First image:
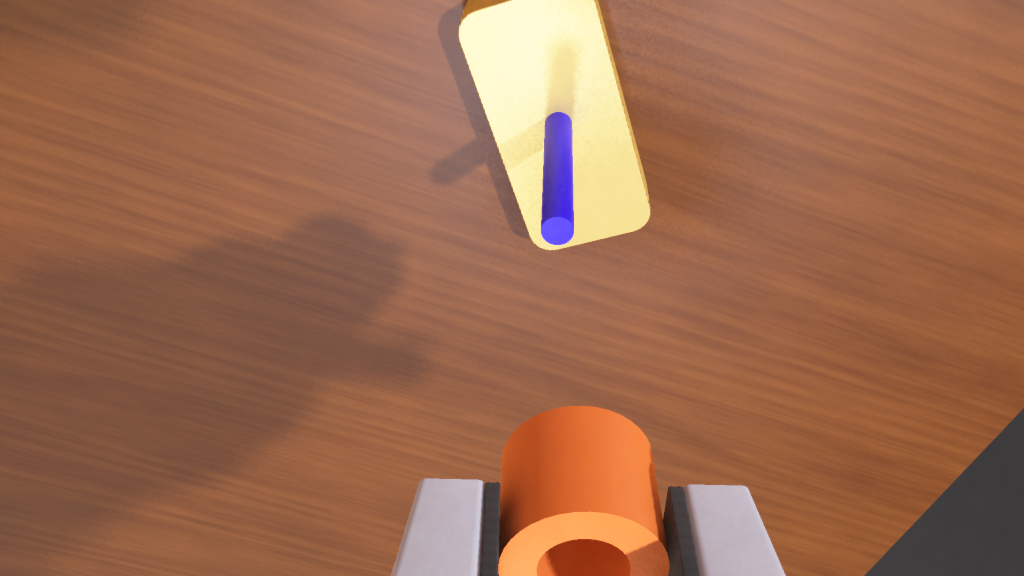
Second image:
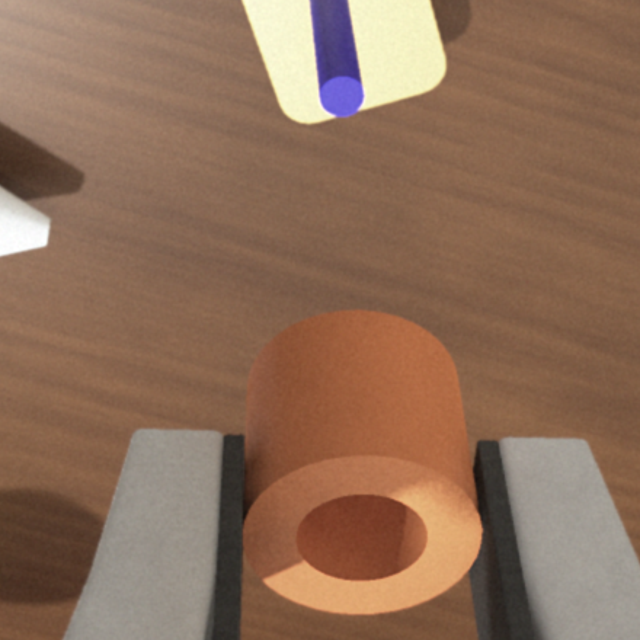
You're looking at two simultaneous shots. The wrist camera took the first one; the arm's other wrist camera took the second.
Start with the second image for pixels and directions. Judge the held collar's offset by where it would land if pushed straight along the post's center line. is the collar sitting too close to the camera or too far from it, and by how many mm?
too close to the camera, 1.1 mm
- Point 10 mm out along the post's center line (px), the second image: (346, 134)
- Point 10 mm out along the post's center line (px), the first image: (557, 259)
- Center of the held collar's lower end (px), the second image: (352, 388)
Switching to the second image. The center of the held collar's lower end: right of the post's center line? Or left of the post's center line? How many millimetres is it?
Left, 3.0 mm
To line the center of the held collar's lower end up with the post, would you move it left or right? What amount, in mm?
Right, 3.0 mm
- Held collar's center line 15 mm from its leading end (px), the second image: (359, 503)
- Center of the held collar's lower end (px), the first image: (576, 460)
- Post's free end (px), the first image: (557, 231)
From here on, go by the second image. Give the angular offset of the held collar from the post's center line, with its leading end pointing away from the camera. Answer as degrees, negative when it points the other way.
-1
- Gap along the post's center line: 60.0 mm
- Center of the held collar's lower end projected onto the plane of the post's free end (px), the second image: (320, 92)
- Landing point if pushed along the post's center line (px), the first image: (573, 234)
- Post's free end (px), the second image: (341, 97)
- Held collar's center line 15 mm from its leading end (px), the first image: (582, 545)
